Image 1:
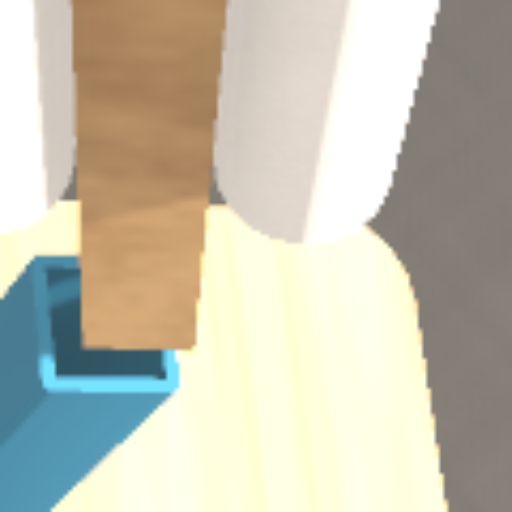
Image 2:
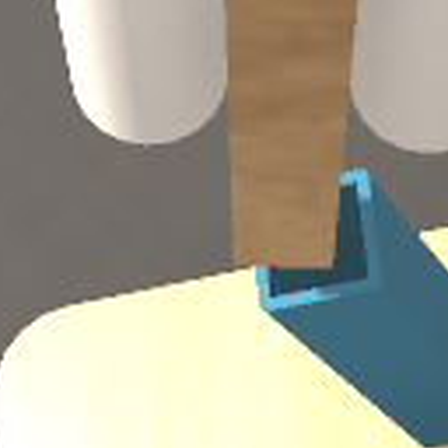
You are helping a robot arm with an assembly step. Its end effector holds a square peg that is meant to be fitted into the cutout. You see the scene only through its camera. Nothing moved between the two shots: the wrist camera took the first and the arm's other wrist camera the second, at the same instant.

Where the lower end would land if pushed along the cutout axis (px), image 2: (304, 241)
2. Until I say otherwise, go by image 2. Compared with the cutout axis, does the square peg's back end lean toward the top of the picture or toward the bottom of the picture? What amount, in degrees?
Up, 1°
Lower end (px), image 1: (140, 297)
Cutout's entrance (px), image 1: (105, 322)
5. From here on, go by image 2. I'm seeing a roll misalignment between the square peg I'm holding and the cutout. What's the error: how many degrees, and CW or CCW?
8° CW
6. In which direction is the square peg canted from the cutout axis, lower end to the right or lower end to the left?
Left
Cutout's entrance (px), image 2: (313, 239)
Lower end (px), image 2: (284, 220)
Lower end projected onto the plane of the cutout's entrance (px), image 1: (115, 324)
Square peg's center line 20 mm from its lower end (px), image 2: (287, 136)
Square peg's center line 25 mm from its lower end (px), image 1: (144, 171)
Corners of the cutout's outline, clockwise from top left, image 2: (260, 202), (356, 182), (368, 278), (270, 298)
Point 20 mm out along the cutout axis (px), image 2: (244, 169)
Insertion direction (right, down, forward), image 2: [0.33, 0.30, 0.89]
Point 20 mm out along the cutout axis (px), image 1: (189, 230)
